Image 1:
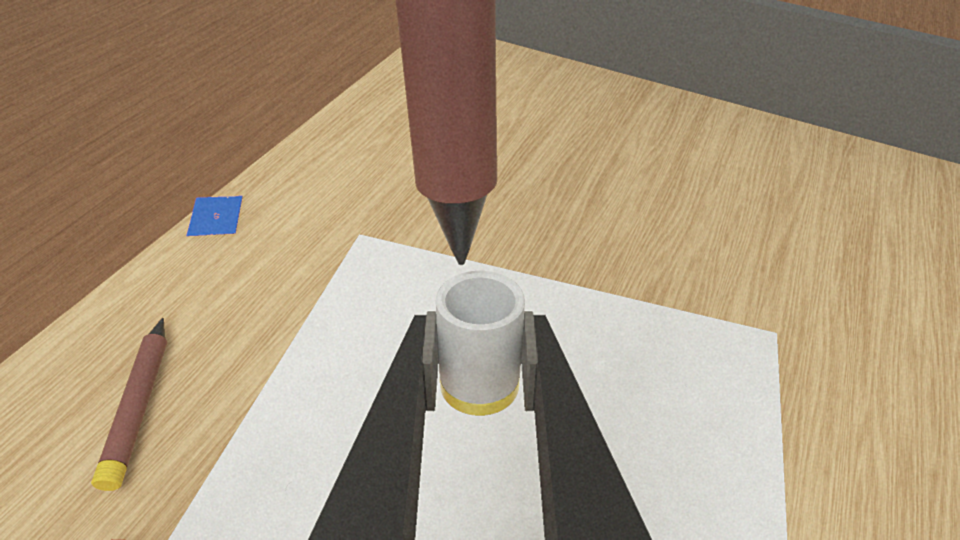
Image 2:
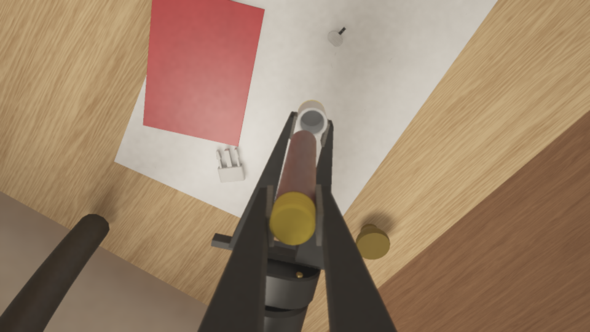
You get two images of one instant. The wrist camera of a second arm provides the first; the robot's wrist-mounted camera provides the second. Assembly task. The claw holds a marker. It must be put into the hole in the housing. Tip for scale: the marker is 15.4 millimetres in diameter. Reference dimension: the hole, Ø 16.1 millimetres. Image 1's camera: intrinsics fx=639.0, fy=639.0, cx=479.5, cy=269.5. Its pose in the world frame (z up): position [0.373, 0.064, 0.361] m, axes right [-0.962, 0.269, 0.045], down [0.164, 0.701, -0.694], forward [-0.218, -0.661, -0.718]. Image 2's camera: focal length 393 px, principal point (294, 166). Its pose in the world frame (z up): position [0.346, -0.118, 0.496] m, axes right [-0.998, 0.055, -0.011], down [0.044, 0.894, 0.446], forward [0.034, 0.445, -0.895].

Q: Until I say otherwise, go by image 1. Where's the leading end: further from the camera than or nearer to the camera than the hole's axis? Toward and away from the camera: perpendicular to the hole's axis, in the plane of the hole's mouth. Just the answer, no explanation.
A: nearer
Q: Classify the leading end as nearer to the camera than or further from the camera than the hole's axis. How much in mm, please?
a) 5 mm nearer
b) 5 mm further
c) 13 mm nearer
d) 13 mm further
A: a
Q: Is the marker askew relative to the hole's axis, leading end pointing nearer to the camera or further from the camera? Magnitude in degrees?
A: 0.4 deg further
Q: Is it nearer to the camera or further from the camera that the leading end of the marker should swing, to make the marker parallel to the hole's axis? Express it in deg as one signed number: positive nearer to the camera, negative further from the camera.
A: 0.4
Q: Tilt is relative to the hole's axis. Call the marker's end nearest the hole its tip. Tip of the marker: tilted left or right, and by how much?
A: Right by 2.0°
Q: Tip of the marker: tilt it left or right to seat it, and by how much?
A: Left by 2.0°
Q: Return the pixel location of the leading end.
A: (461, 263)
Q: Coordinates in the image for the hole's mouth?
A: (480, 297)
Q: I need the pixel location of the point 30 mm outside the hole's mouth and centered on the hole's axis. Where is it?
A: (481, 183)
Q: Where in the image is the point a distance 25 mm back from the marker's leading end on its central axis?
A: (454, 155)
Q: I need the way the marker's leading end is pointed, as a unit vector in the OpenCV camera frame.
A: [0.03, 0.77, 0.63]
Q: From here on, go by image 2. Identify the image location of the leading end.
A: (304, 134)
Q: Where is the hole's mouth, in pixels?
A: (312, 122)
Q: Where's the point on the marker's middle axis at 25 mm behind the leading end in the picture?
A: (303, 145)
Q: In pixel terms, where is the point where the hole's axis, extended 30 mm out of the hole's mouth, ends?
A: (313, 134)
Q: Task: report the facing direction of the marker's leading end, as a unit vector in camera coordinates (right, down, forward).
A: [0.06, -0.33, 0.94]
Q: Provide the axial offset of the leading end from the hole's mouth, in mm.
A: 14
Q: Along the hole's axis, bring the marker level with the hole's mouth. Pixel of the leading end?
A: (304, 129)
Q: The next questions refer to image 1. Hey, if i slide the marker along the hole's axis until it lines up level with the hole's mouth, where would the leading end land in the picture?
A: (462, 313)
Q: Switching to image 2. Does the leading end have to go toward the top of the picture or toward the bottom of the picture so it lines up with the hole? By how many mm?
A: 4 mm up
